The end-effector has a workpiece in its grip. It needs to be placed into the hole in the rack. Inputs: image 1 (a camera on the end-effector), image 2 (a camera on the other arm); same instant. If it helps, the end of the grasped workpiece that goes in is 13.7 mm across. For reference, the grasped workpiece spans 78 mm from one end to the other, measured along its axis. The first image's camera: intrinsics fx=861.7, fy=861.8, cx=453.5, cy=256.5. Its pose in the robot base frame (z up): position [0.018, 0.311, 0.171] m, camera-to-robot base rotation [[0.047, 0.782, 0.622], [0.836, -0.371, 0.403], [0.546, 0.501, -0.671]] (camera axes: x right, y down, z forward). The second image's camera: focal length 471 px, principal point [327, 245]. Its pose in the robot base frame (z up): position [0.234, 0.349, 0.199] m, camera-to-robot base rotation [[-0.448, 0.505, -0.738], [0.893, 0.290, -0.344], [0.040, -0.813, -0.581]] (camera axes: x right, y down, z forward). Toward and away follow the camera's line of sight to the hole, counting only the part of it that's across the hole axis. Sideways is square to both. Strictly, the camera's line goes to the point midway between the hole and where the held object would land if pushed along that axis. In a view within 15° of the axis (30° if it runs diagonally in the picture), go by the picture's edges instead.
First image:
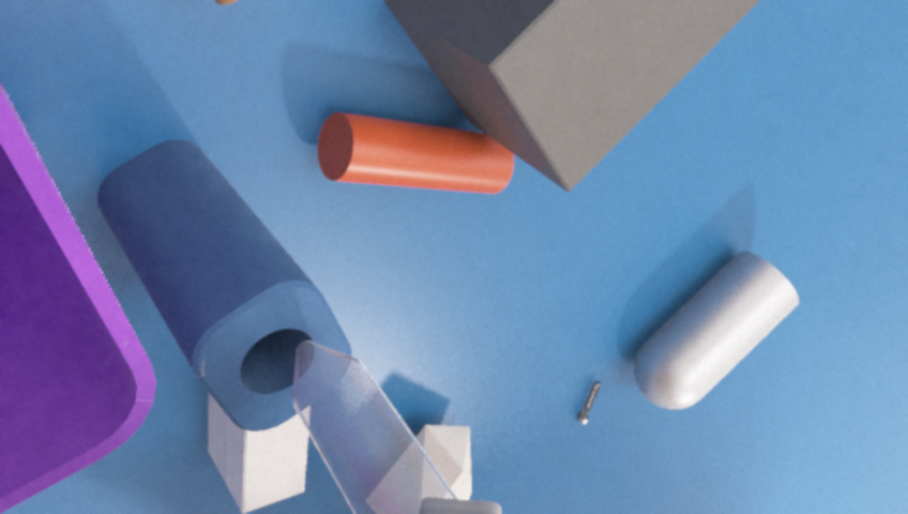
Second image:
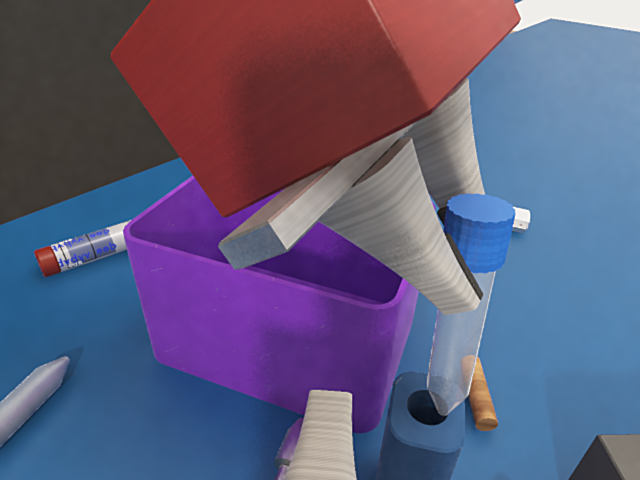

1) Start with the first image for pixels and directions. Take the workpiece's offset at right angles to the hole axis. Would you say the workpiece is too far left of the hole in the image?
No

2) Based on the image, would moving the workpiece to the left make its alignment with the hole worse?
No

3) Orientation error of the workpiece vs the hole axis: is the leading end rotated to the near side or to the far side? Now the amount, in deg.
Far side, 4.4°

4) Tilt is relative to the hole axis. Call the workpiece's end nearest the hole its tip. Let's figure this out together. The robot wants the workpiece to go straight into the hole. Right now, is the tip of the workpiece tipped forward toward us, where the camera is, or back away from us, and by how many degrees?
Back away from us, 4.4 degrees.

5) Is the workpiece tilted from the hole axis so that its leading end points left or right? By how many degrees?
Right, 3.1°

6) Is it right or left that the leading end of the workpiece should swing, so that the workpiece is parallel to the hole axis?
Left
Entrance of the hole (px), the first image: [278, 361]
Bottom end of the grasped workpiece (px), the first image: [305, 348]
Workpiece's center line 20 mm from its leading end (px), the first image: [348, 416]
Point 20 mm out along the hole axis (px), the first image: [328, 433]
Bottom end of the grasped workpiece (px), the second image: [443, 411]
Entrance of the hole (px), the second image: [427, 407]
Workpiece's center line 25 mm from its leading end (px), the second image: [453, 357]
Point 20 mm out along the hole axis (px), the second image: [437, 368]
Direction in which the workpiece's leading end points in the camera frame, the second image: [0.00, 0.86, 0.51]
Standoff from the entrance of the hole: 0.3 mm
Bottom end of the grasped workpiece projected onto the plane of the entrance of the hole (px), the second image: [442, 412]
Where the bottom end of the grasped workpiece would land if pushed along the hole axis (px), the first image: [304, 347]
